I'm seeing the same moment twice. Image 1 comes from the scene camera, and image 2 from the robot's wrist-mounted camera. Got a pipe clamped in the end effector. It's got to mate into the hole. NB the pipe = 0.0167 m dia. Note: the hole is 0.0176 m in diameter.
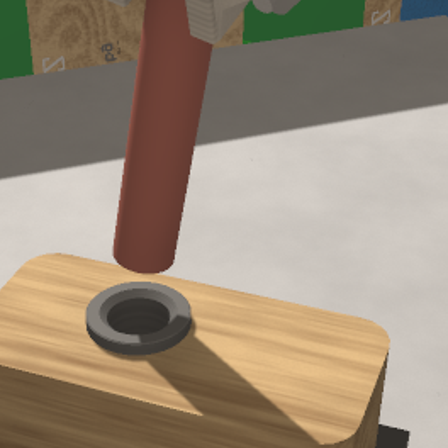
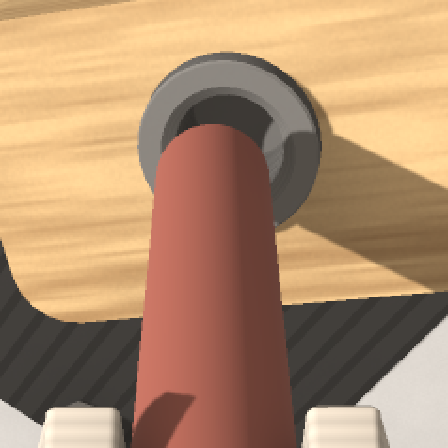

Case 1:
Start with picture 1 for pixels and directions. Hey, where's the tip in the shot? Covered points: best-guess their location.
(143, 255)
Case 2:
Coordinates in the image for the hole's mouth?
(138, 311)
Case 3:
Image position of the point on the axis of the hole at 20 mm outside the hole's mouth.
(135, 250)
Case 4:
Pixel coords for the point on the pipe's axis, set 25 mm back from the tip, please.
(155, 175)
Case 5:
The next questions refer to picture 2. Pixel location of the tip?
(212, 180)
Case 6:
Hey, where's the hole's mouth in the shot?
(227, 154)
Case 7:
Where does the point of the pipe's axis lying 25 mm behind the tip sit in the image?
(213, 254)
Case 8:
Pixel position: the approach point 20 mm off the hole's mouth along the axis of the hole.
(207, 210)
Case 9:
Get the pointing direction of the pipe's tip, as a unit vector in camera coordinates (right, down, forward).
[-0.01, -0.62, 0.79]
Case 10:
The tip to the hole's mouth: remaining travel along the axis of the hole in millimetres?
16.8 mm
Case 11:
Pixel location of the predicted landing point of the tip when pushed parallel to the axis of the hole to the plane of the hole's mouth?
(229, 134)
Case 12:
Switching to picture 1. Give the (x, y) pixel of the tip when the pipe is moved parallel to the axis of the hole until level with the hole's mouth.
(145, 305)
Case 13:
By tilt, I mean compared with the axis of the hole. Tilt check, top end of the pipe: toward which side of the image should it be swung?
Left
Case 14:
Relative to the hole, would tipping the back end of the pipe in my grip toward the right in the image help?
No
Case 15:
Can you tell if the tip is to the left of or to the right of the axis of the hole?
right
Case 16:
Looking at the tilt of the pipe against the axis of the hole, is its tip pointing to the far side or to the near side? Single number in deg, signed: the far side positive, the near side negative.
3
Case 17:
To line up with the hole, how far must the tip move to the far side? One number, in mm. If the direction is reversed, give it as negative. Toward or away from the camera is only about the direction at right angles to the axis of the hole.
-2.5
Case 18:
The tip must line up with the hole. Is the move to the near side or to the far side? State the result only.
near side
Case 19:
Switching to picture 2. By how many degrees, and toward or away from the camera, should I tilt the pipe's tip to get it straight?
6 degrees, toward the camera.
